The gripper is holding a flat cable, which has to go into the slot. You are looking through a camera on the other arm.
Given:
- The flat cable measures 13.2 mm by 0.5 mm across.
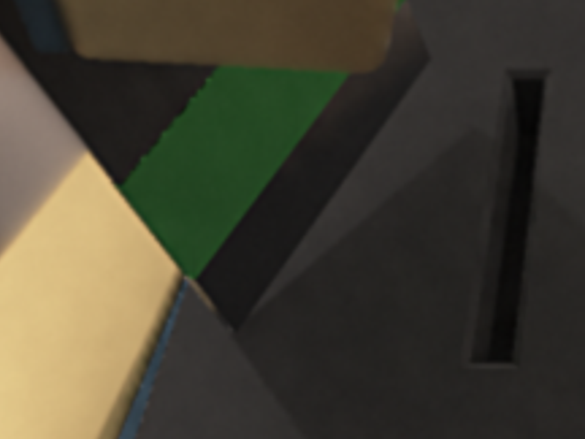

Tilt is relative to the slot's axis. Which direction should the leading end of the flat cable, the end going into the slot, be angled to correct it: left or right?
left

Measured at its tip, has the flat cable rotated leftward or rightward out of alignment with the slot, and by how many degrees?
Rightward, 9°

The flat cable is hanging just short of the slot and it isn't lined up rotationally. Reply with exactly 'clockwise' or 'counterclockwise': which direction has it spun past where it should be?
clockwise

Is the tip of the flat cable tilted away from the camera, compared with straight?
Yes

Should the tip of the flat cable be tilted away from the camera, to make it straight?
No

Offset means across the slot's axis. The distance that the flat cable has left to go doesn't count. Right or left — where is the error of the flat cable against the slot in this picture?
Left

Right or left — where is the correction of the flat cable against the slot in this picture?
Right
